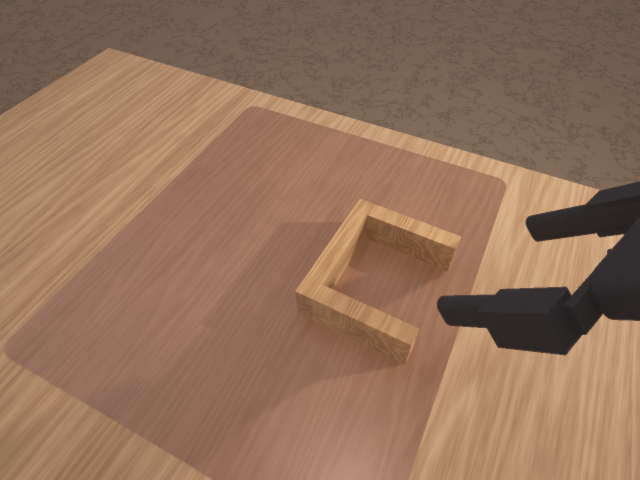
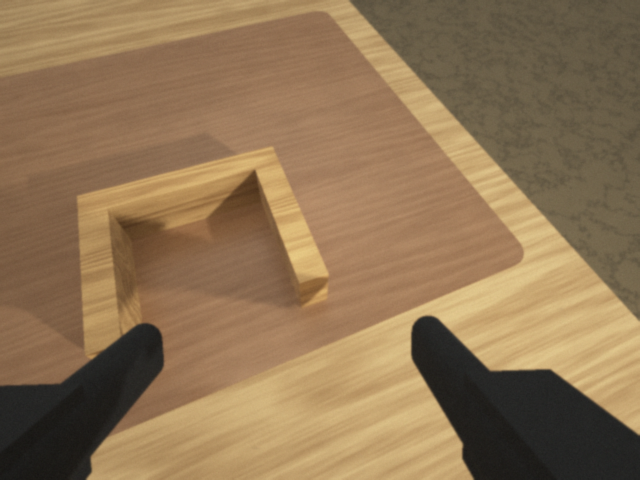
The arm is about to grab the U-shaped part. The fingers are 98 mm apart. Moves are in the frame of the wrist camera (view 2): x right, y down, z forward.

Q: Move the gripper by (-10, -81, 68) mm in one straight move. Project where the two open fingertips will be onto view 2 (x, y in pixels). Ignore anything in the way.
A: (195, 173) and (365, 170)

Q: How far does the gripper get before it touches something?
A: About 95 mm
